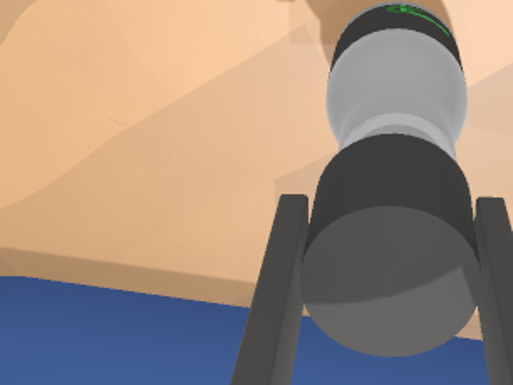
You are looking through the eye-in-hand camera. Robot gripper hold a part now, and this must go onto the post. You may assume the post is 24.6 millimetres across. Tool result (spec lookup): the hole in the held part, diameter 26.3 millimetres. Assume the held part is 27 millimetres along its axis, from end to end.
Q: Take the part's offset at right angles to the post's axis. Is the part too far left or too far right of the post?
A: left

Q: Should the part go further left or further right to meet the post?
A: right

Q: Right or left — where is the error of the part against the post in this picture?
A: Left

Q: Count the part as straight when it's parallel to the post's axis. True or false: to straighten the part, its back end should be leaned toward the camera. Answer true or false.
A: true

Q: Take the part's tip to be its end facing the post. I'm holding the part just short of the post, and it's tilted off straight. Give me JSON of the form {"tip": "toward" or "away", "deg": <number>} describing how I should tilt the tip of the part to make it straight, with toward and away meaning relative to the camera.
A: {"tip": "away", "deg": 1.9}
